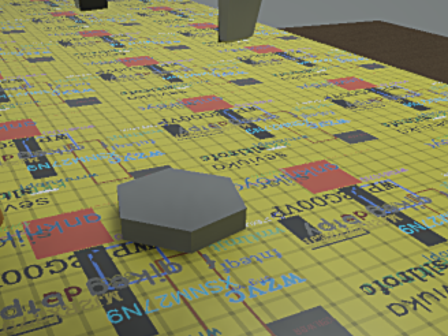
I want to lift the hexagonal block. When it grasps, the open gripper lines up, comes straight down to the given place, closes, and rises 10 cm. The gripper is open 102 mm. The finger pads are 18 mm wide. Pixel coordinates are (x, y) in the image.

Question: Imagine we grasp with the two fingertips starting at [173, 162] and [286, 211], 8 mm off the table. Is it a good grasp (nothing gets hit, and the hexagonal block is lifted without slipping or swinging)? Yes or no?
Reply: No
